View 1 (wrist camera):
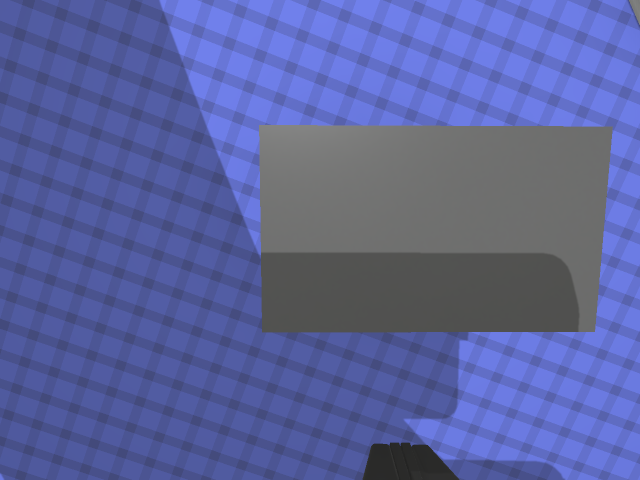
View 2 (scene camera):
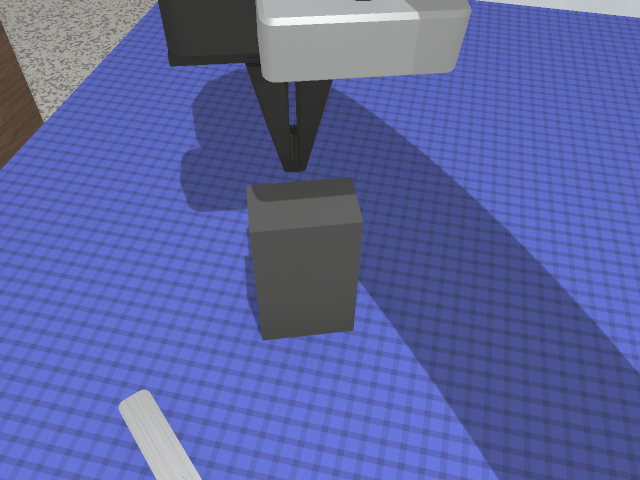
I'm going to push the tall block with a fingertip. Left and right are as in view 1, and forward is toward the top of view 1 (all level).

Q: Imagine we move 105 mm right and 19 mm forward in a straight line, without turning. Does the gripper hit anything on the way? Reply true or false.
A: false
